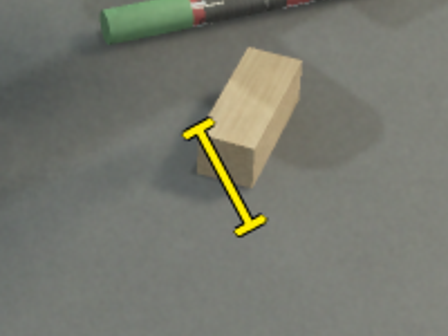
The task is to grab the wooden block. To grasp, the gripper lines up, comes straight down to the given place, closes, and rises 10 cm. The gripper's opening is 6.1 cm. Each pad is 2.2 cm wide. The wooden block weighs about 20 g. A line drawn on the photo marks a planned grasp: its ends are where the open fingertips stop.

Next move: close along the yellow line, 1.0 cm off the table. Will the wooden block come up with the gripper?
No.
